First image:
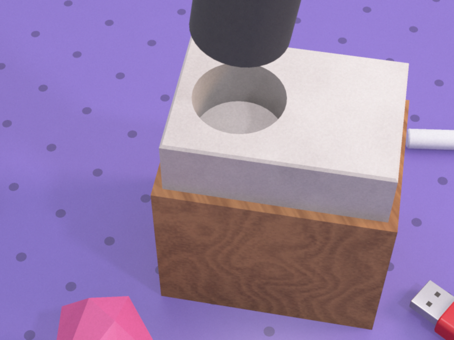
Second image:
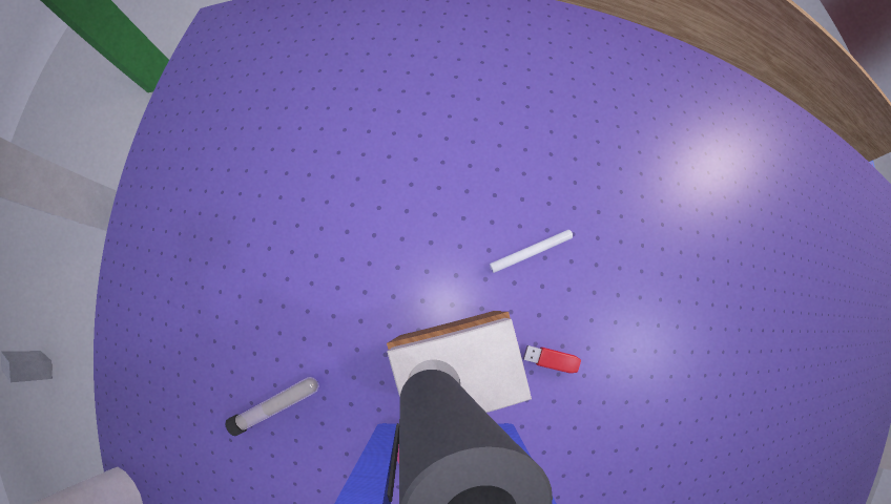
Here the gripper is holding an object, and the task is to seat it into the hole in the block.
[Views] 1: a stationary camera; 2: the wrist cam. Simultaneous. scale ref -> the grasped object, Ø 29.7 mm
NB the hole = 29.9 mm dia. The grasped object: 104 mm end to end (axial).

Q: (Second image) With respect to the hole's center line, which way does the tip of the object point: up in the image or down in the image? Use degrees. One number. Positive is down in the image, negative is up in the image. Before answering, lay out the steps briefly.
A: Tip at (431, 399)
50 mm back along its center line: (444, 432)
If it were straight, that would be at (425, 438)
The difference has a component of 5.5 px up in the image
At about 2.7 px/mm, that's 5.5 / 2.7 = 2.0 mm
Its back end leans asin(2.0 / 50) = 2° that way, so its tip points down in the image
Answer: 2

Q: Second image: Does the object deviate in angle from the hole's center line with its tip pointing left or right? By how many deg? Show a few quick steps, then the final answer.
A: Tip at (431, 399)
50 mm back along its center line: (444, 432)
If it were straight, that would be at (425, 438)
The difference has a component of 19.0 px right
At about 3.04 px/mm, that's 19.0 / 3.04 = 6.2 mm
Its back end leans asin(6.2 / 50) = 7° that way, so its tip points left
Answer: Left, 7 degrees

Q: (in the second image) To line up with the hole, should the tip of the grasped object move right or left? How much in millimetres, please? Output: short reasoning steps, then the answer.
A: Tip at (431, 399), hole at (433, 385)
Gap along the axis ≈ 29.6 mm
Pushed straight in, it lands at (433, 385)
Its miss has a component of 0.2 px left
Scale that way ≈ 1.81 px/mm
Offset = 0.2 / 1.81 = 0.1 mm
Answer: Right, 0.1 mm

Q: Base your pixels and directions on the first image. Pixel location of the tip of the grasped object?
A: (240, 29)

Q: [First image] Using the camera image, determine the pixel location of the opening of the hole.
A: (239, 97)

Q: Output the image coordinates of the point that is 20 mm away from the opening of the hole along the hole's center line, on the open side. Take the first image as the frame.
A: (240, 52)

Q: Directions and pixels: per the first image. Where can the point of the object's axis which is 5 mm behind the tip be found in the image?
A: (242, 16)

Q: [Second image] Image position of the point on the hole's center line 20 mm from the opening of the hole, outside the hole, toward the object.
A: (432, 394)

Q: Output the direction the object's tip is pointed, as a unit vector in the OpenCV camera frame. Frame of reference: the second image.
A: [-0.12, 0.20, 0.97]

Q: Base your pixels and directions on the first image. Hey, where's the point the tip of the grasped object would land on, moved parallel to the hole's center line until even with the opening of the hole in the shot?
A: (238, 97)
